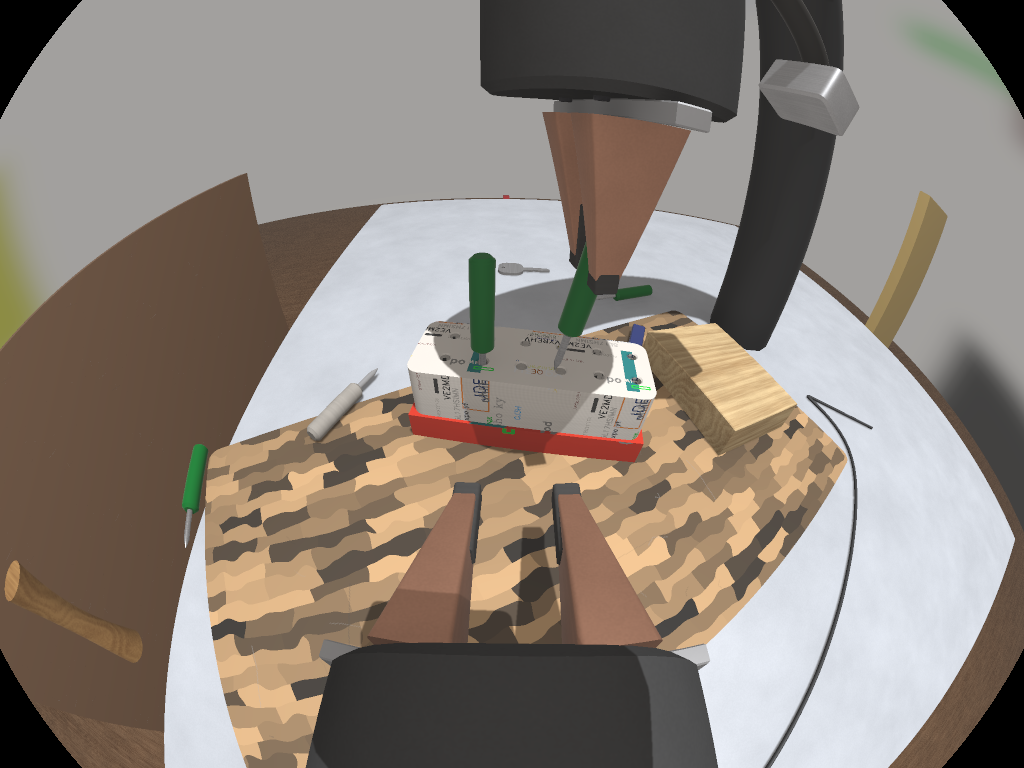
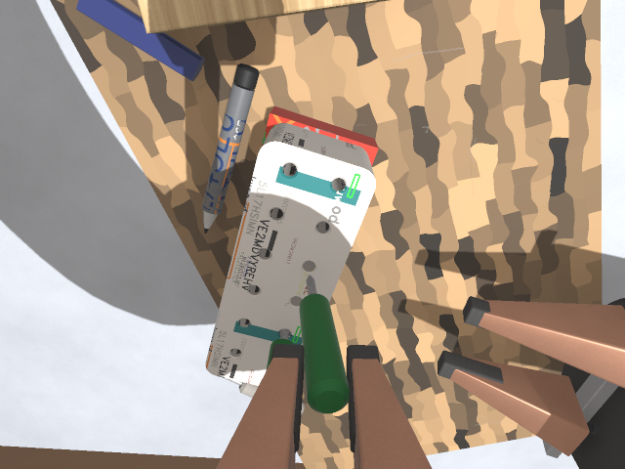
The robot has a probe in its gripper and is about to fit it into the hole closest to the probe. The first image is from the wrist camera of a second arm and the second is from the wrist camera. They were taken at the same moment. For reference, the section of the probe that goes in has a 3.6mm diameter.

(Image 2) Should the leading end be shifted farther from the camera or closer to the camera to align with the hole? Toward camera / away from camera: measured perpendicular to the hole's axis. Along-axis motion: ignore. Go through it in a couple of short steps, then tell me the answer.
Image 2: leading end at [309, 275], hole at [309, 267]
Image 1: leading end at [554, 369], hole at [560, 370]
Let g be the gap along the axis, d the offset away from image 2's camera, and s the offset to the right in image 2
s ≈ 0.5 mm
In image 2 it looks 3.5 mm out along the axis: 0.54 g + 0.84 d = 3.5
In image 1 it looks -0.1 mm out along the axis: 0.77 g - 0.2 d - 0.6 s = -0.1
Solving: g = 1.1 mm, d = 3.4 mm
Final answer: closer

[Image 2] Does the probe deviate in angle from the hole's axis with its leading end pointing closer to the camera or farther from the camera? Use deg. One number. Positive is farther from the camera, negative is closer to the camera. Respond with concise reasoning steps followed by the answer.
If it were straight, the probe would be seen about 34° from end-on
It's seen about 27° from end-on
Its tail end leans 34 - 27 = 7° closer to the camera, so its leading end points farther from the camera
Final answer: 7

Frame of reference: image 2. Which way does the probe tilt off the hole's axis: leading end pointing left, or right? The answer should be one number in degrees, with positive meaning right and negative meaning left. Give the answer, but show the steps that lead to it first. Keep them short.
Leading end at [309, 275]
50 mm back along its center line: [320, 344]
If it were straight, that would be at [303, 360]
The difference has a component of 15.9 px right
At about 3.07 px/mm, that's 15.9 / 3.07 = 5.2 mm
Its tail end leans asin(5.2 / 50) = 6° that way, so its leading end points left
Final answer: -6
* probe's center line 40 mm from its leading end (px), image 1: [578, 305]
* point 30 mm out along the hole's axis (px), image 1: [569, 320]
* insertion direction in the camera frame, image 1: [-0.04, 0.74, 0.68]
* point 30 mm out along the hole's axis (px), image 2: [305, 311]
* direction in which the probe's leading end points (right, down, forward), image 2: [-0.10, -0.35, 0.93]
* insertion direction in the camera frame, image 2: [0.02, -0.46, 0.89]
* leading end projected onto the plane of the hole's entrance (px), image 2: [309, 273]
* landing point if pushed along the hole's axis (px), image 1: [554, 371]

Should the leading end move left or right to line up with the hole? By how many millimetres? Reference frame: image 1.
right, 3.1 mm

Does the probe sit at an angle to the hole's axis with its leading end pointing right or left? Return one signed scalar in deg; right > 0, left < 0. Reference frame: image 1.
-9

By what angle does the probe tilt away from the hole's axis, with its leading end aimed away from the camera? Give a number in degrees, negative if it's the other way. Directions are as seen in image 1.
3

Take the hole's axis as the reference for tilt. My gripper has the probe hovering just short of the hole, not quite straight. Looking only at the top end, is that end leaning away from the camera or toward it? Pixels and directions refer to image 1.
Toward the camera.
